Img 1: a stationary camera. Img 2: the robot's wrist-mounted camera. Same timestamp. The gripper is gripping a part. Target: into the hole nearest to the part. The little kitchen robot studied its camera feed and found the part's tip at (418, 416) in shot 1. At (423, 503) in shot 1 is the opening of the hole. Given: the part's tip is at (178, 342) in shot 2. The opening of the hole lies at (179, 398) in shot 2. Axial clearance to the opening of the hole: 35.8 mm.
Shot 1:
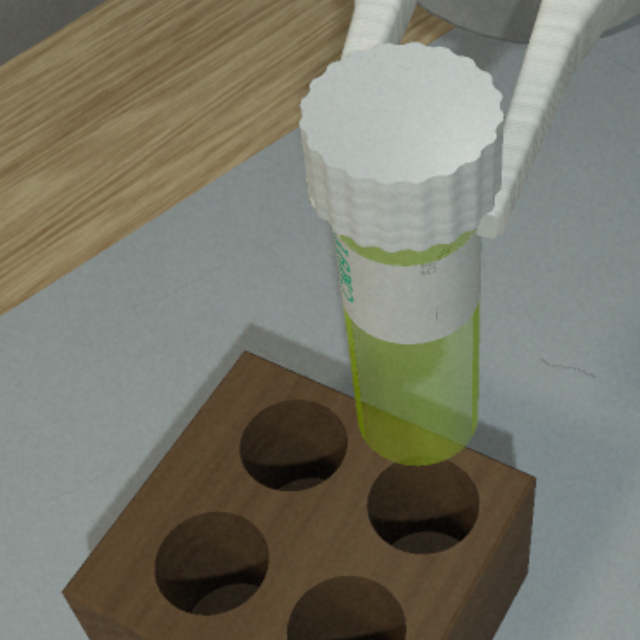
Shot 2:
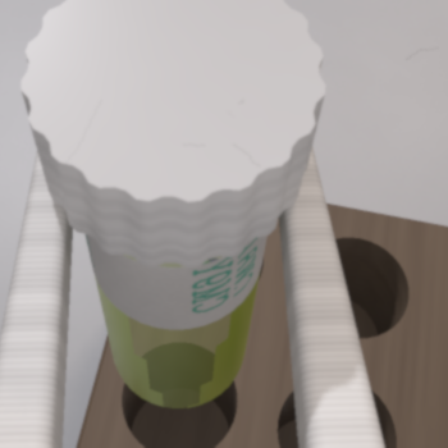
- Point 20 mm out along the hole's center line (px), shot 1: (420, 456)
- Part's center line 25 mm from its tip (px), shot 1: (413, 341)
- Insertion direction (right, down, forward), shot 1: [0.04, 0.59, 0.81]
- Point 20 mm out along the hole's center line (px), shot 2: (179, 370)
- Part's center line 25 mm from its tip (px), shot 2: (177, 289)
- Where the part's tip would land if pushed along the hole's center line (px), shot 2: (179, 397)
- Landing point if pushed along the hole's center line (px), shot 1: (422, 505)

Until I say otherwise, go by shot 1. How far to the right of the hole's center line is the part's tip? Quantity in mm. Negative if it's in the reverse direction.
-0.1

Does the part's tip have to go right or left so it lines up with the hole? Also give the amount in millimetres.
0.1 mm right

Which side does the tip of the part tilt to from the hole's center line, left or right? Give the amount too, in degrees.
0 deg

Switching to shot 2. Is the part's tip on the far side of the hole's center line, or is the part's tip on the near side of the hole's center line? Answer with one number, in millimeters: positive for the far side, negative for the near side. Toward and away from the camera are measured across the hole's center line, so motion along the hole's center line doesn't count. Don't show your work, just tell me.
0.3

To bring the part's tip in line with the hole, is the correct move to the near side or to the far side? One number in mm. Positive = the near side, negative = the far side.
0.3
